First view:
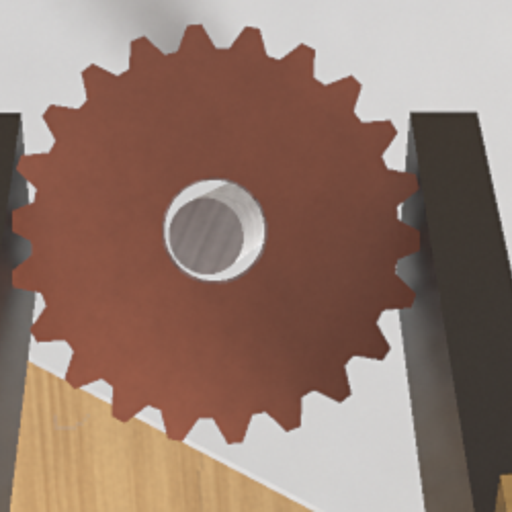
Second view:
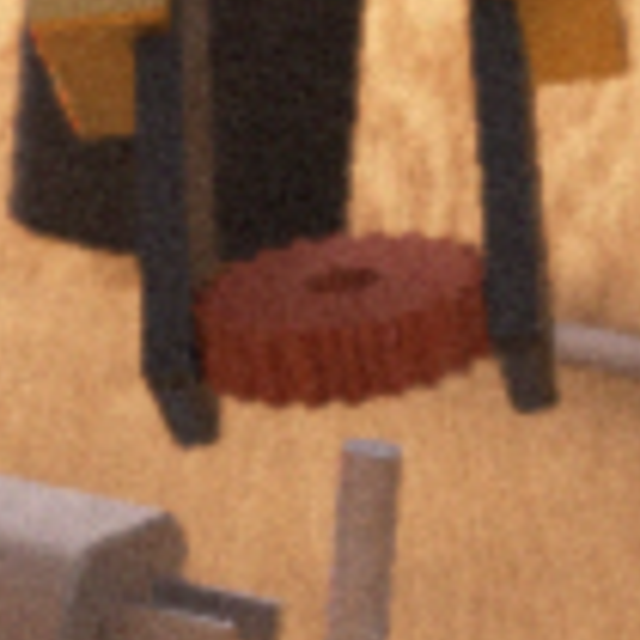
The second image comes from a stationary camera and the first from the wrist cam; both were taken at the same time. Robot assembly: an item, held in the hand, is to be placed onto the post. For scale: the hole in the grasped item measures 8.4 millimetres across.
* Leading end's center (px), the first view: (214, 230)
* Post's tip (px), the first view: (205, 236)
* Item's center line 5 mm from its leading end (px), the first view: (214, 230)
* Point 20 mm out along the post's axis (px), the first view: (153, 268)
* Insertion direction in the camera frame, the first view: [0.24, 0.00, 0.97]
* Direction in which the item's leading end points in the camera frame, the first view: [0.04, 0.12, 0.99]
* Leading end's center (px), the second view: (351, 355)
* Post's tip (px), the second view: (372, 447)
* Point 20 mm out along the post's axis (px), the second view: (386, 268)
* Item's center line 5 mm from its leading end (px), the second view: (345, 312)
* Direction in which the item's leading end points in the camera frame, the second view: [0.13, 0.98, 0.16]
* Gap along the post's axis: 10.4 mm
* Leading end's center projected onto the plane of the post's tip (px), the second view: (344, 449)
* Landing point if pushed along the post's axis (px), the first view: (237, 216)

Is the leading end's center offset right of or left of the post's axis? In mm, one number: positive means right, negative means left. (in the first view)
+2.9

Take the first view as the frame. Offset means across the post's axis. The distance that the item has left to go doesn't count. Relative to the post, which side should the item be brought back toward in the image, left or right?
Left

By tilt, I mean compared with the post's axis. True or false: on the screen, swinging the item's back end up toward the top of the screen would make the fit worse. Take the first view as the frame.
True

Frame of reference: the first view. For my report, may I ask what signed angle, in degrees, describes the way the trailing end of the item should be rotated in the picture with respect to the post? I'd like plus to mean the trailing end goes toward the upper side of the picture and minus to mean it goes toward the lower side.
-7°

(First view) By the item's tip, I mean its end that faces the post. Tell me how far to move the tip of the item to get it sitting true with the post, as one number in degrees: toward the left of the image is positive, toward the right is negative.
-11°

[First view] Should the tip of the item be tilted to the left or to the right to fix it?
The tip should be tilted to the right.

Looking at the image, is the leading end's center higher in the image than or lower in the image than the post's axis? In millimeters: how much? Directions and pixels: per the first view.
1.9 mm higher

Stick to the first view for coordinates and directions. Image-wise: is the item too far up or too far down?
Too far up
